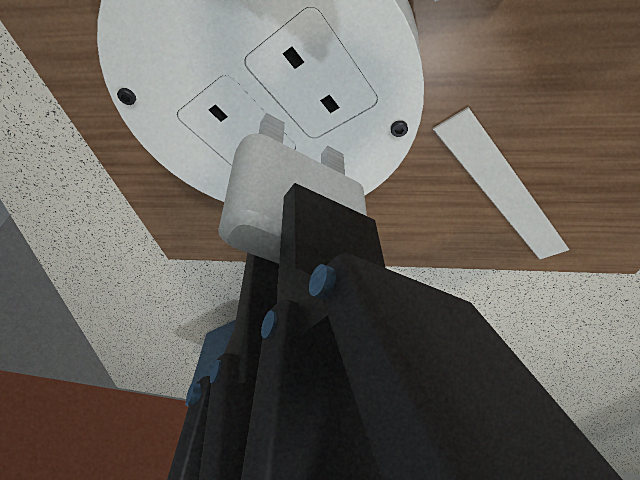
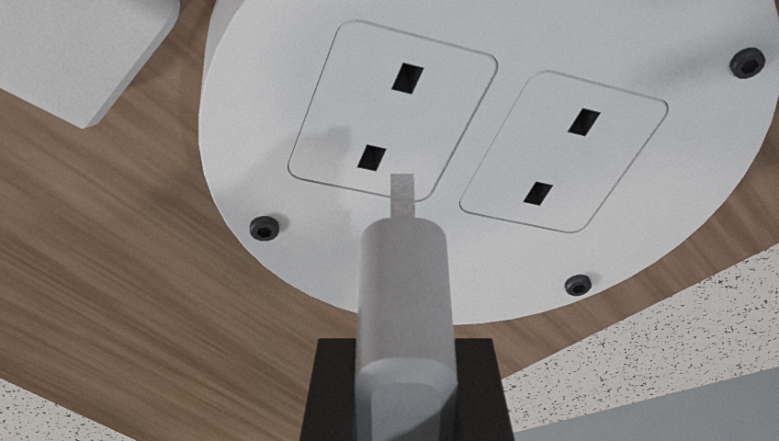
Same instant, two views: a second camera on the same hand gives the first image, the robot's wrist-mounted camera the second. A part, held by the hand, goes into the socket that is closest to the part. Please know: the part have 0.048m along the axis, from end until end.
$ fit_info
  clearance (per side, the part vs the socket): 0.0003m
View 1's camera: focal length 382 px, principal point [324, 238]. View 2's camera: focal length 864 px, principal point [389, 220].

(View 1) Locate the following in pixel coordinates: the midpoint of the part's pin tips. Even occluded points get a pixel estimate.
[303, 137]
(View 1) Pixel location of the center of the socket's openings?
[312, 82]
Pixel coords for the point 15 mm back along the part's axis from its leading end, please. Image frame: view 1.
[302, 168]
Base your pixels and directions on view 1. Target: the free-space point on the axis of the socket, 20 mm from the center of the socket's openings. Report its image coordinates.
[305, 113]
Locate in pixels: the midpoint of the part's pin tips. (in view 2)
[401, 233]
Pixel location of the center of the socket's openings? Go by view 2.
[388, 119]
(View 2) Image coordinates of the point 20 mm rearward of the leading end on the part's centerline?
[402, 314]
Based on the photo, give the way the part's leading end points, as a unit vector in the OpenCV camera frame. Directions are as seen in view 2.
[0.00, -0.66, 0.75]
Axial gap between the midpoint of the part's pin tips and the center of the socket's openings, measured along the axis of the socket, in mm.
33.6 mm
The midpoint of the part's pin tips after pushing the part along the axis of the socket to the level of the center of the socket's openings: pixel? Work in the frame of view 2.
[385, 117]
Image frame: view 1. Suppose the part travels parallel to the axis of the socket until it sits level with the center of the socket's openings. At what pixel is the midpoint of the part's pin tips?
[315, 81]
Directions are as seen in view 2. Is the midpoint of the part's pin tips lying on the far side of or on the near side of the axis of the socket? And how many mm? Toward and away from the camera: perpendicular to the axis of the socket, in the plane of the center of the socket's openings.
0.7 mm to the near side
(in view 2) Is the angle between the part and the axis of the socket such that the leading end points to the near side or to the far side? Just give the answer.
far side
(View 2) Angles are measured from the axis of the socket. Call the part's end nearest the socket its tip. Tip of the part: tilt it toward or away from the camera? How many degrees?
Toward, 5°
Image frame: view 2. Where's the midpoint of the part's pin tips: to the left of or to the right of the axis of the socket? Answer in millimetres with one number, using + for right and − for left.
-0.7
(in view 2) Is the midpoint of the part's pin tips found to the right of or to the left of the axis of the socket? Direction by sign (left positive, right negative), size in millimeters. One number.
0.7
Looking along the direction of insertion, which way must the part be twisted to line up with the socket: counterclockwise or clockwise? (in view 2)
clockwise
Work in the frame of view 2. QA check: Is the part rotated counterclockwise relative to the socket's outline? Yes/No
Yes
